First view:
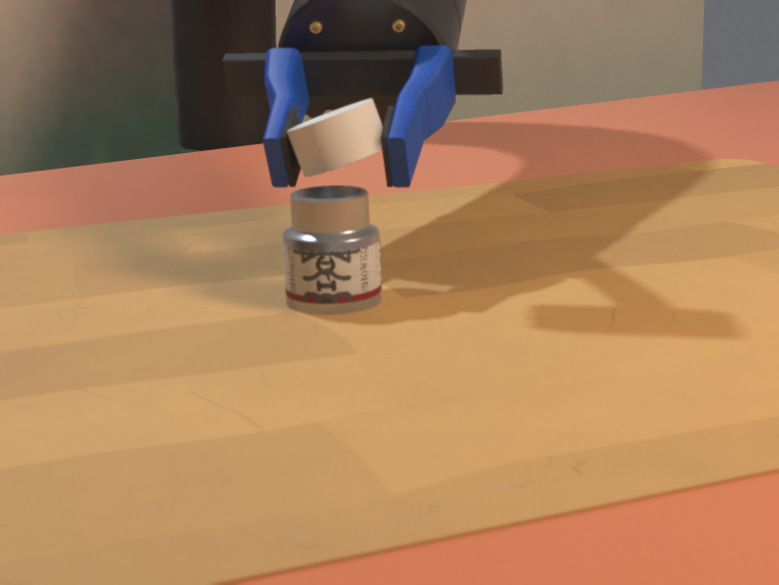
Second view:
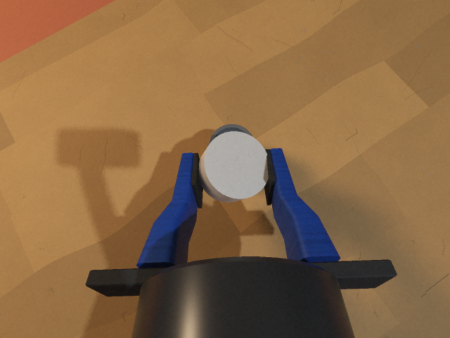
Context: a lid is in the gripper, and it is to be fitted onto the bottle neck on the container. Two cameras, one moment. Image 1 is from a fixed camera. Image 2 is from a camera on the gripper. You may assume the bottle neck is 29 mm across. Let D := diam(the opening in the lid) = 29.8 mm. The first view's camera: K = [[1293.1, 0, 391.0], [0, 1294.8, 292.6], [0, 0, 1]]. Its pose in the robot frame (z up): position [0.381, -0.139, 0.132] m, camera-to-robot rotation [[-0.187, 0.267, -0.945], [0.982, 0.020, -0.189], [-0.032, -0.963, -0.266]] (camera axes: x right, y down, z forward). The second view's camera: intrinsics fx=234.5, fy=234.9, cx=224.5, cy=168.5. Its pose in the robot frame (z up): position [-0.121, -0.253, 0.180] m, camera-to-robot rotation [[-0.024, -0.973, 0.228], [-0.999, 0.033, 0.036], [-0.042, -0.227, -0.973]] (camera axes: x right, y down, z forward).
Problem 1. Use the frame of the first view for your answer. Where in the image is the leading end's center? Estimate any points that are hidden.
(346, 160)
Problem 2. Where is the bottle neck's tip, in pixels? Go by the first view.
(329, 192)
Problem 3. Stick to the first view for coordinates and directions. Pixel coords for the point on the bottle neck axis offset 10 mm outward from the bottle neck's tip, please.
(327, 165)
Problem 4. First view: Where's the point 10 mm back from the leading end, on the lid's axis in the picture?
(337, 136)
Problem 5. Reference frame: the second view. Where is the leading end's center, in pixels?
(227, 172)
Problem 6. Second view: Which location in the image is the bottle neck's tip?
(231, 145)
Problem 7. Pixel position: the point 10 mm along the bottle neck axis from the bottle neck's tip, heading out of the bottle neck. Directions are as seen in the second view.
(231, 139)
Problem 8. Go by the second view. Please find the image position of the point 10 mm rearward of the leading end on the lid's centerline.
(232, 168)
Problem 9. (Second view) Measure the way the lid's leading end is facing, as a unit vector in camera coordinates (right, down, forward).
[-0.28, 0.23, 0.93]
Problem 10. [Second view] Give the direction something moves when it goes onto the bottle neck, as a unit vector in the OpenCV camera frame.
[0.04, 0.23, 0.97]
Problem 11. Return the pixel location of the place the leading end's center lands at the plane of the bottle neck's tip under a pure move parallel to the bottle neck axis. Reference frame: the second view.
(227, 175)
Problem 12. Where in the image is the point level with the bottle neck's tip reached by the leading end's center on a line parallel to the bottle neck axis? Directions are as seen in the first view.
(347, 182)
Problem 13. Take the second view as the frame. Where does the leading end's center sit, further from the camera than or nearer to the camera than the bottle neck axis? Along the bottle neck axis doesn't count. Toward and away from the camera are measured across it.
nearer
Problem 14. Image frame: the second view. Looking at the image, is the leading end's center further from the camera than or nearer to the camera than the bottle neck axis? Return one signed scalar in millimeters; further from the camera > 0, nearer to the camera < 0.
-18.7
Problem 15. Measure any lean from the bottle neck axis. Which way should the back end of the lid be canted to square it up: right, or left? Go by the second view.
It should be canted left.
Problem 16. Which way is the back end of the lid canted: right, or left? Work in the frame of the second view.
It's canted right.
